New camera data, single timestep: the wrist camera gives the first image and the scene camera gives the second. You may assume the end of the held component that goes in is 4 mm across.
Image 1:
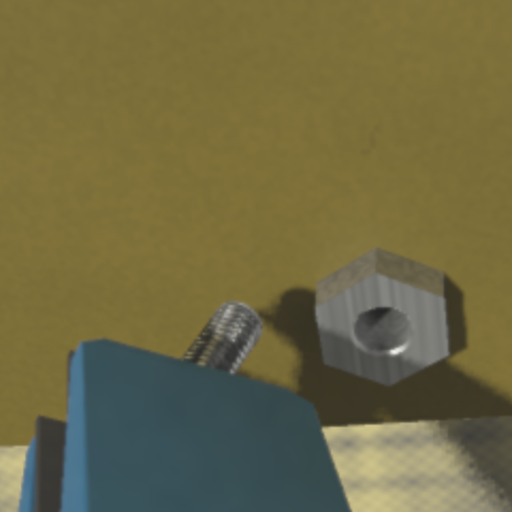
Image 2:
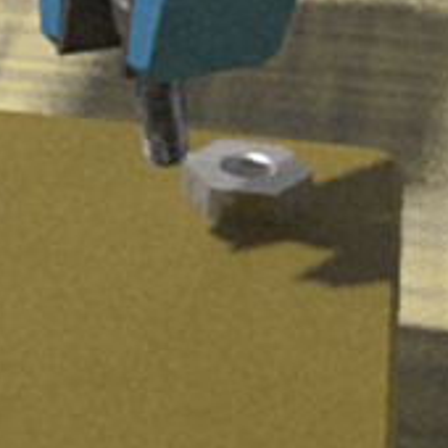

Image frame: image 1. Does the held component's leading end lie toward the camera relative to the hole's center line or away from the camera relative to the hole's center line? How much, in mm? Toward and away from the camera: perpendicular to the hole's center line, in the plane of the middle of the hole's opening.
toward, 4.3 mm
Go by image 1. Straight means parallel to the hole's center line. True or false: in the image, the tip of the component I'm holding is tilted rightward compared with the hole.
True
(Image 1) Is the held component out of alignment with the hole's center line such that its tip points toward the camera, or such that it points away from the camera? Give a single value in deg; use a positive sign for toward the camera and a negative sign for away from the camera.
-1.8
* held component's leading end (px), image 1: (240,321)
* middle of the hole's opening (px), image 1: (382,331)
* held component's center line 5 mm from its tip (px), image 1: (213,359)
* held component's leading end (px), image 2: (167,153)
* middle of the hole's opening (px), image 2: (247,165)
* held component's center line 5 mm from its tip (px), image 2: (162,109)
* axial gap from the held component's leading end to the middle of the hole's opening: 5.2 mm
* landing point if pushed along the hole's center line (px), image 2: (164,207)
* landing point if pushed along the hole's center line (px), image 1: (246,278)
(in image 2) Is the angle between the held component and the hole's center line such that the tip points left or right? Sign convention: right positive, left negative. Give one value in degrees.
6.5
